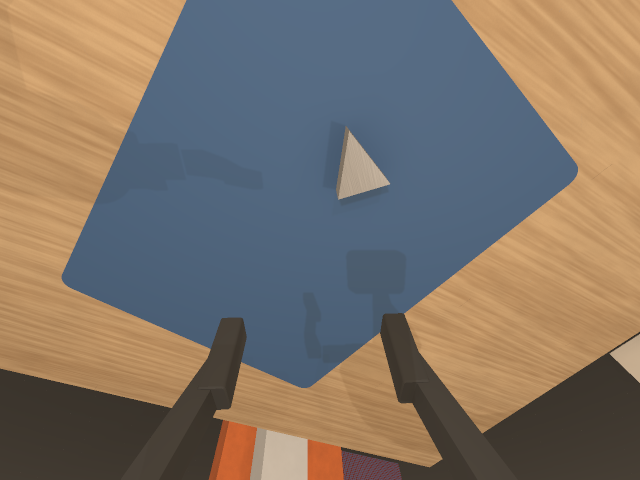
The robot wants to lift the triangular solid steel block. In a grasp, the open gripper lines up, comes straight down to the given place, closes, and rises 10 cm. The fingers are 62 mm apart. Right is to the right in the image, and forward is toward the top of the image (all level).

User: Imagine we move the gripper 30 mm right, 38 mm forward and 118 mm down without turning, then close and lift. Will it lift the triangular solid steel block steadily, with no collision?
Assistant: No.

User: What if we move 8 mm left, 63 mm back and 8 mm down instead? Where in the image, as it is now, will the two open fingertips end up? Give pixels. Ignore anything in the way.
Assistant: [248, 392] and [353, 389]

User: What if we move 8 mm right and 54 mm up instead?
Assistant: [238, 469] and [445, 460]
